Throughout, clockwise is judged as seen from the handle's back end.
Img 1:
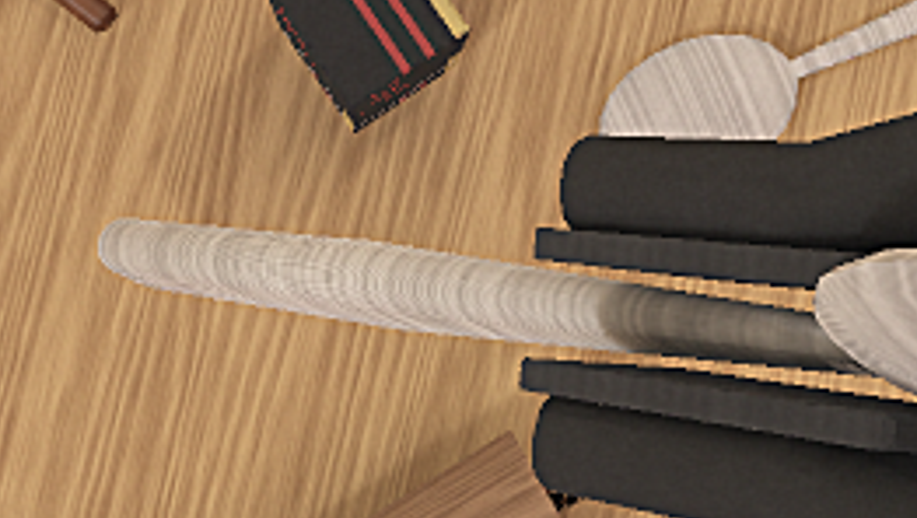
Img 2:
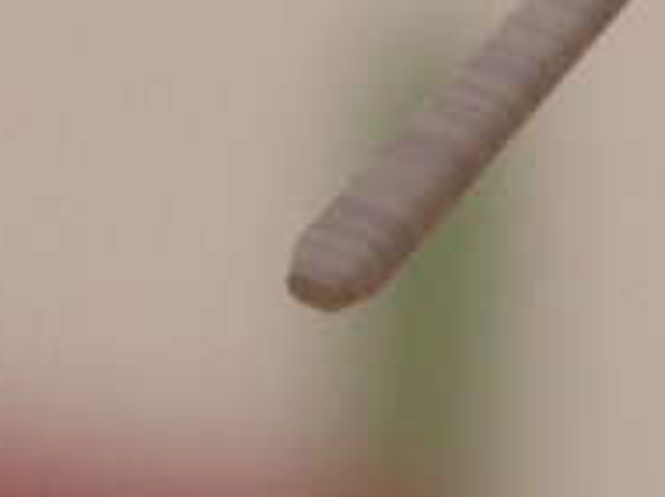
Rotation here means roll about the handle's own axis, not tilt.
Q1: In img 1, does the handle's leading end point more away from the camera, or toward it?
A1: Away
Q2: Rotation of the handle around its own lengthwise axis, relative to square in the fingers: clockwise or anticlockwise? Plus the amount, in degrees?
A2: 18.4° clockwise
